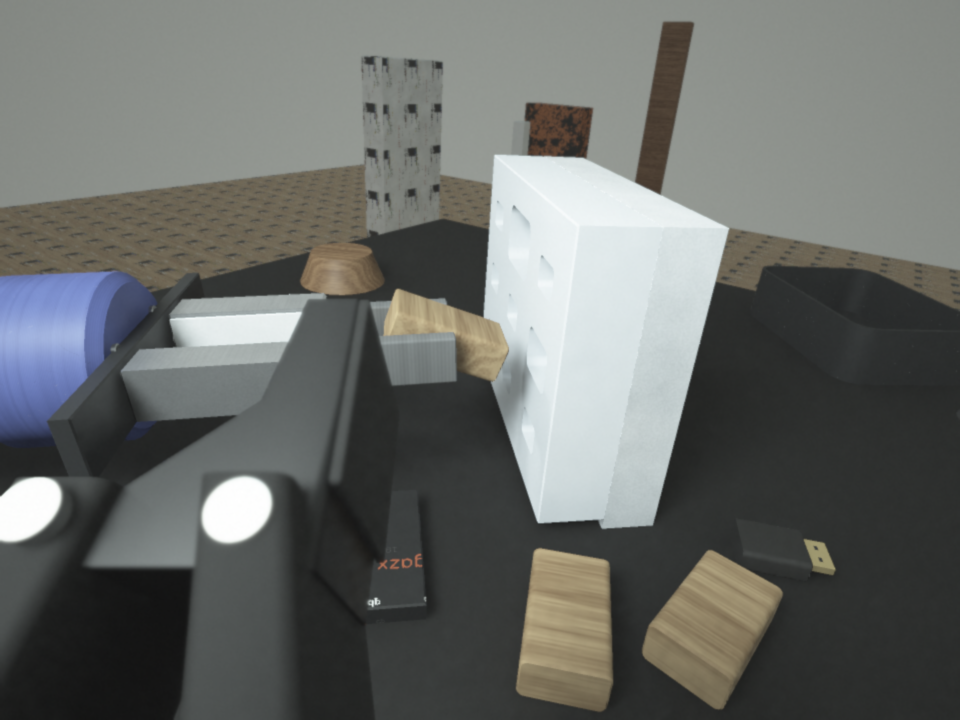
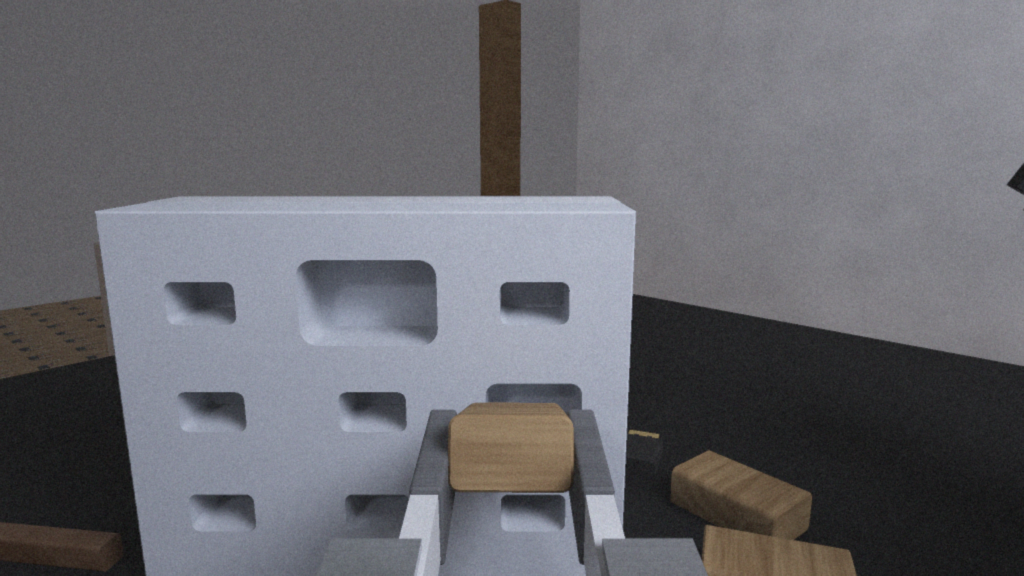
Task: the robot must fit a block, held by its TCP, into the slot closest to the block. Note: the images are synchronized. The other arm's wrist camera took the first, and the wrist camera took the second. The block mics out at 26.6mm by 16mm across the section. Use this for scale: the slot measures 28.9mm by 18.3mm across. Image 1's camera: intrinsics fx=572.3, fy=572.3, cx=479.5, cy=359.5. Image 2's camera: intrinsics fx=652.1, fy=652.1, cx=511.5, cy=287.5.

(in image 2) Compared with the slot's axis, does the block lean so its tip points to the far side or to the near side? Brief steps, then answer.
If it were straight, the block would be seen about 25° from end-on
It's seen about 6° from end-on
Its back end leans 25 - 6 = 19° to the near side, so its tip points to the far side
=> Far side

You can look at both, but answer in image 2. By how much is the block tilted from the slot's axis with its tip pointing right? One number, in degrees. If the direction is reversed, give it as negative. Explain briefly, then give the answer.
Tip at (514, 431)
30 mm back along its center line: (512, 445)
If it were straight, that would be at (514, 487)
The difference has a component of 0.7 px left
At about 4.28 px/mm, that's 0.7 / 4.28 = 0.2 mm
Its back end leans asin(0.2 / 30) = 0° that way
=> 0

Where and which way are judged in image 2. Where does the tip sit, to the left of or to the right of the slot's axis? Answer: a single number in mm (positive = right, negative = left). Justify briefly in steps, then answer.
Tip at (514, 431), slot at (533, 412)
Gap along the axis ≈ 14.8 mm
Pushed straight in, it lands at (514, 410)
Its miss has a component of 19.7 px left
Scale that way ≈ 3.32 px/mm
Offset = 19.7 / 3.32 = 5.9 mm
=> -5.9
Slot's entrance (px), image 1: (536, 359)
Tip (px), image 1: (497, 351)
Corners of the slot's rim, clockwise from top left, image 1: (530, 323), (547, 354), (542, 397), (526, 363)
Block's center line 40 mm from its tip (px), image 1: (401, 321)
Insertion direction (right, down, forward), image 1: [0.99, -0.01, 0.16]
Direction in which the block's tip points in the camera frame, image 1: [0.92, 0.29, 0.28]
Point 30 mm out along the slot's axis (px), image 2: (537, 459)
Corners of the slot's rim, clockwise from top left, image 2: (485, 383), (582, 383), (581, 440), (486, 440)
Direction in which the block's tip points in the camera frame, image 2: [0.02, 0.11, 0.99]
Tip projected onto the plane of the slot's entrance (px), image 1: (532, 351)
